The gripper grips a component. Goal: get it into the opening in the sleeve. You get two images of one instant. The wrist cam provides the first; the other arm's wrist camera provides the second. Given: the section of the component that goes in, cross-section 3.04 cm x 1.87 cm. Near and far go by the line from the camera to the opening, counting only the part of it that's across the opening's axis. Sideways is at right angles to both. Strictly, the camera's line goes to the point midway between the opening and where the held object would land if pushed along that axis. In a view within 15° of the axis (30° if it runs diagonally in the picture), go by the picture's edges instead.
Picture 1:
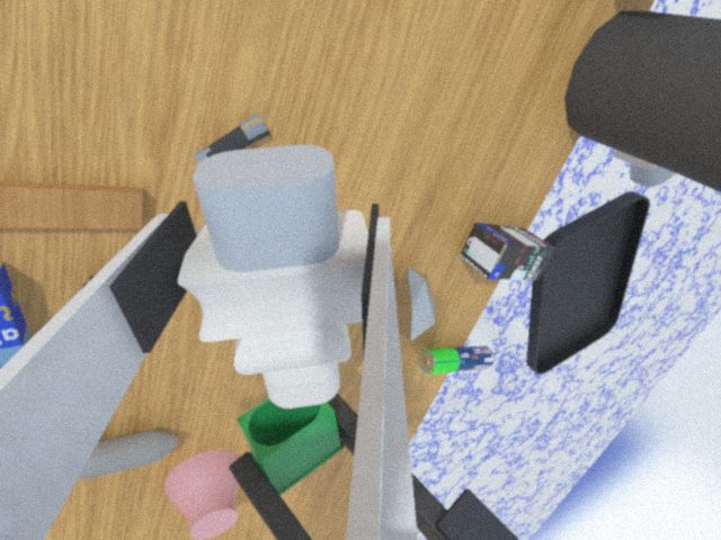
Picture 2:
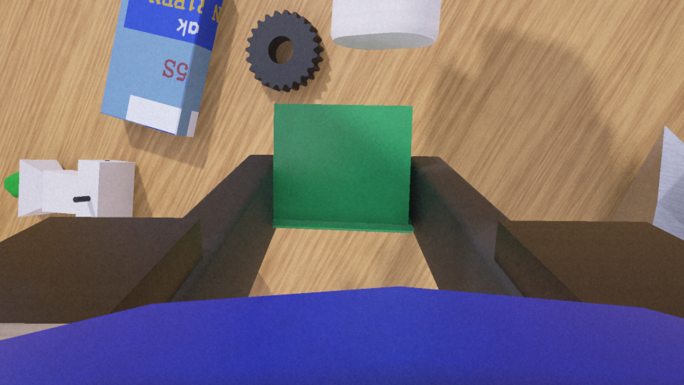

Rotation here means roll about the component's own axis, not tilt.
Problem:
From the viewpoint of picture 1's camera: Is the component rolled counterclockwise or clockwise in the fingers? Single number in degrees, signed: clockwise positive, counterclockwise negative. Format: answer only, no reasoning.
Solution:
-13

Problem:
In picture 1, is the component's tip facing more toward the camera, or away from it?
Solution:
away

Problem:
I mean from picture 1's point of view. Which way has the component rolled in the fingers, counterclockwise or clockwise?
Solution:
counterclockwise
